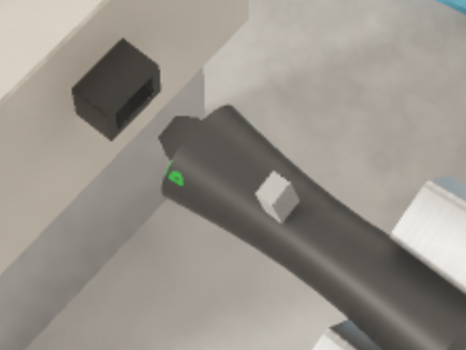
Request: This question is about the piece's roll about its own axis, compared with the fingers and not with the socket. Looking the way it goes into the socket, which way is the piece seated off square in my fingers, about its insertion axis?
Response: Clockwise

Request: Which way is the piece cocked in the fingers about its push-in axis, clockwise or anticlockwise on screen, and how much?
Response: clockwise, 22°

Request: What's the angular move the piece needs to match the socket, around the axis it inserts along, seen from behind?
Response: 12 degrees clockwise

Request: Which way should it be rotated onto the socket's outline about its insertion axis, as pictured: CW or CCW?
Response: CW

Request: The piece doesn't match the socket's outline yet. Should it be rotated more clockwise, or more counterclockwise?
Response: It should be rotated more clockwise.

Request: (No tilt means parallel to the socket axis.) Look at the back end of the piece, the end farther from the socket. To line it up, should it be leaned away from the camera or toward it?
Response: Away
